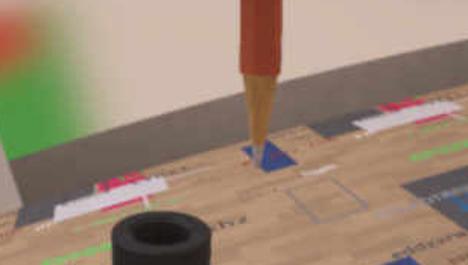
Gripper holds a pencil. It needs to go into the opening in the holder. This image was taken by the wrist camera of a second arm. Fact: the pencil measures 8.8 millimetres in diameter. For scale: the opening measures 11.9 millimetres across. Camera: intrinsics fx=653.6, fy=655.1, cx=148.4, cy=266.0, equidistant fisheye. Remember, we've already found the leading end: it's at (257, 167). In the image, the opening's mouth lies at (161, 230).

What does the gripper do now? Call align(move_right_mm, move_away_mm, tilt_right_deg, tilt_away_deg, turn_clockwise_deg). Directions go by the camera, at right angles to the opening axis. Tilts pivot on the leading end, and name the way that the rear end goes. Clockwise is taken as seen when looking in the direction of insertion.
align(-19.3, -14.5, 1, -5, 0)

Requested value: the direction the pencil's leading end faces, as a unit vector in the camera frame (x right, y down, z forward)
[0.01, 0.92, 0.40]

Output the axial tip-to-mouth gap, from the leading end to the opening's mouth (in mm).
8.7 mm

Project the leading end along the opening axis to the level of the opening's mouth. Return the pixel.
(254, 205)

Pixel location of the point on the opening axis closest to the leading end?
(161, 189)

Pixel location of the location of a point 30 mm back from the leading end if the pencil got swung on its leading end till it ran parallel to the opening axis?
(264, 27)

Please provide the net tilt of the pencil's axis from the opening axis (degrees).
5 deg

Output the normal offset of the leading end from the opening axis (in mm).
24.2 mm
